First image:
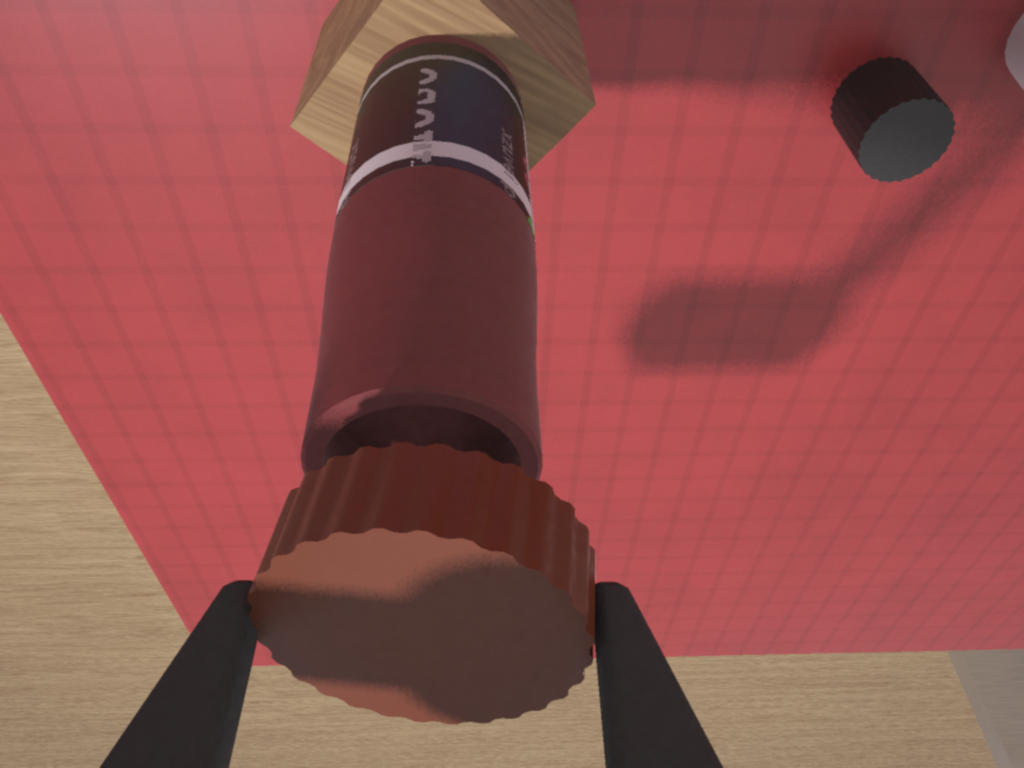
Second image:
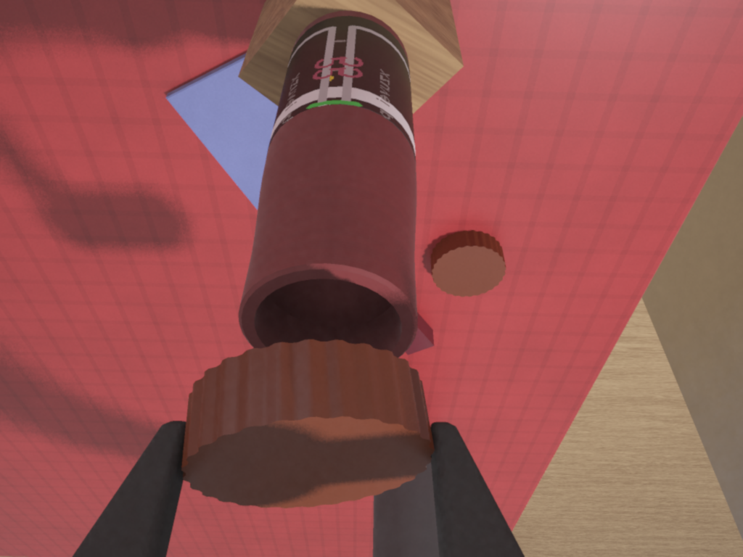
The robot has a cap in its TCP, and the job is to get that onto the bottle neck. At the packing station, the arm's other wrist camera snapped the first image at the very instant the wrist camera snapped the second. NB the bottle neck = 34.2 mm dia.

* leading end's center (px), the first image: (436, 554)
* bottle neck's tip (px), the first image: (422, 471)
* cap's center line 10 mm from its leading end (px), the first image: (423, 623)
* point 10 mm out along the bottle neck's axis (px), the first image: (419, 531)
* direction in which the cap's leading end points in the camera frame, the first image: [0.09, -0.65, 0.76]
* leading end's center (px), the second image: (308, 400)
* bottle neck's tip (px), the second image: (328, 329)
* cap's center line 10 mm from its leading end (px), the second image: (311, 456)
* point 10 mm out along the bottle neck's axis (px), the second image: (324, 373)
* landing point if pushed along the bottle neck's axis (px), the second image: (315, 334)
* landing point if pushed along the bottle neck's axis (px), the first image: (440, 463)
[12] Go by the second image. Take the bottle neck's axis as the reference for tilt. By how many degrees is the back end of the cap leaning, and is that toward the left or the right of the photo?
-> 8°, toward the right.
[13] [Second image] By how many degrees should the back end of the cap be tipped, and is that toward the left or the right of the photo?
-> 8°, toward the left.
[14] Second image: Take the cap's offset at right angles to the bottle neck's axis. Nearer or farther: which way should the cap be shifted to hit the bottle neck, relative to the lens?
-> Nearer
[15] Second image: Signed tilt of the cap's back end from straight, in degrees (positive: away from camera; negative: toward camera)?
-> +5°
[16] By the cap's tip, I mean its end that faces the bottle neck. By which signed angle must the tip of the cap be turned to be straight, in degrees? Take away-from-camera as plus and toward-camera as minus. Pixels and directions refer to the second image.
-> +5°
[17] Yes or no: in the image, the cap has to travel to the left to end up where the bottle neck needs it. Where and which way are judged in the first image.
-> Yes
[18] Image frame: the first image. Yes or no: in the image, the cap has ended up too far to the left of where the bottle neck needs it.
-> No
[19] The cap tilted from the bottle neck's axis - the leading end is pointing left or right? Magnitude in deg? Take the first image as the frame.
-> right, 7°
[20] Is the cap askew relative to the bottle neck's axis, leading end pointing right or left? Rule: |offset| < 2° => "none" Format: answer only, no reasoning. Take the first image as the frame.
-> right
